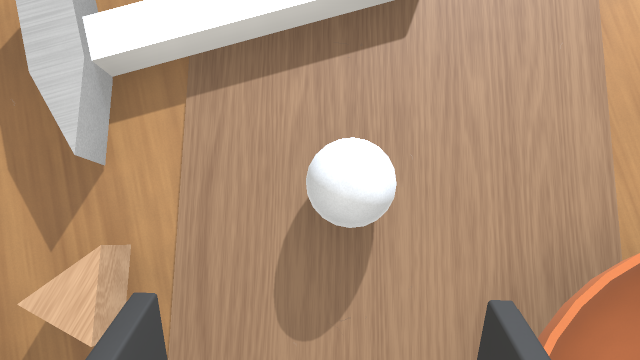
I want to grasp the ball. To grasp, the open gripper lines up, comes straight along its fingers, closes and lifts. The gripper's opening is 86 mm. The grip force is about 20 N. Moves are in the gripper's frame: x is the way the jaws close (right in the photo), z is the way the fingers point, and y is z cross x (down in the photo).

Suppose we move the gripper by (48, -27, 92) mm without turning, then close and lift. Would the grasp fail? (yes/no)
yes

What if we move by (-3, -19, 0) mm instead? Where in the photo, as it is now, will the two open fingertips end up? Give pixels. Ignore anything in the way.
(143, 272) and (479, 278)

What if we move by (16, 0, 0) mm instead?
(223, 331) and (541, 339)
